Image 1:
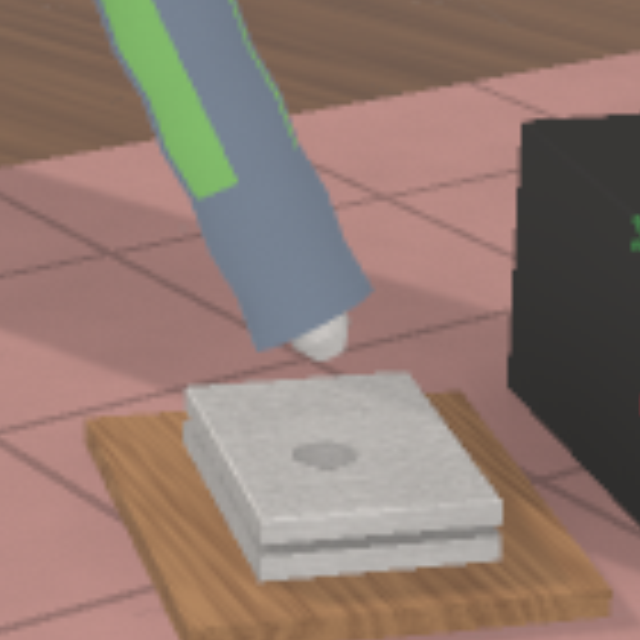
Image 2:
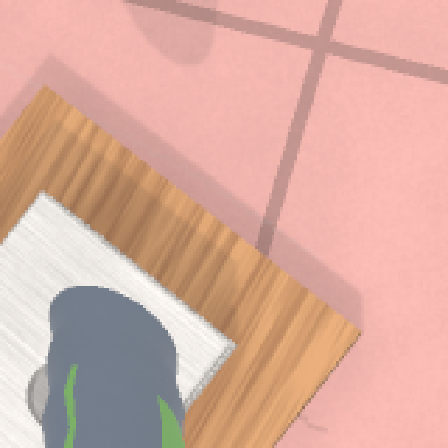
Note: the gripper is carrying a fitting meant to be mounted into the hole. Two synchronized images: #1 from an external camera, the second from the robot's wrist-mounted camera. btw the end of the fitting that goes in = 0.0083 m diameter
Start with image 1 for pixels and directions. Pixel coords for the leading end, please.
[331, 354]
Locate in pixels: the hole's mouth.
[325, 454]
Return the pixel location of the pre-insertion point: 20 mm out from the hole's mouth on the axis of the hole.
[331, 318]
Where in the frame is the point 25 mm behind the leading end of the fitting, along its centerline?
[253, 189]
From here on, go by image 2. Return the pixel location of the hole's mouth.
[59, 395]
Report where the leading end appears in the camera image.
[113, 321]
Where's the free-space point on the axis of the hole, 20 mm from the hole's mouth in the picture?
[23, 391]
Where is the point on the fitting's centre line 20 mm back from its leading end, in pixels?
[115, 388]
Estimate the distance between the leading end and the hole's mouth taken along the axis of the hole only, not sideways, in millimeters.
20 mm
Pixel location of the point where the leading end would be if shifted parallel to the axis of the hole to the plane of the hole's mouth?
[142, 331]
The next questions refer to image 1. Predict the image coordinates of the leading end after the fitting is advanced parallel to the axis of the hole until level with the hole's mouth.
[324, 495]
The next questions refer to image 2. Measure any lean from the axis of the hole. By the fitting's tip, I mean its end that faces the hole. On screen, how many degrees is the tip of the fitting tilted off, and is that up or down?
26°, up
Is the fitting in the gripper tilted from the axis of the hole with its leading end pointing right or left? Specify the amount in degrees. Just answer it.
Left, 11°
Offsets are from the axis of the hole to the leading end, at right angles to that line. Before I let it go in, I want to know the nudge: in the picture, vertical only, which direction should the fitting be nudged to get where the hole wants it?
Down
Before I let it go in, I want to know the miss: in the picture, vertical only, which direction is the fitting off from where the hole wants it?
Up
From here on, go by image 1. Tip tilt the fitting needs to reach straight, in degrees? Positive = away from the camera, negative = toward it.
+7°
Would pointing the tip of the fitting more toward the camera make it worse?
Yes
